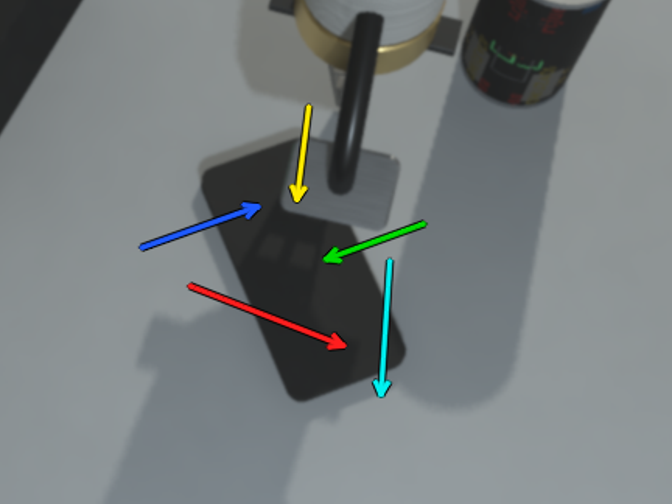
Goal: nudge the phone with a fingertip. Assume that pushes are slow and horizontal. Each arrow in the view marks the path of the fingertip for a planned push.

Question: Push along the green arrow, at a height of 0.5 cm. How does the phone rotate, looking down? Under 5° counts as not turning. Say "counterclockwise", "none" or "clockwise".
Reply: none
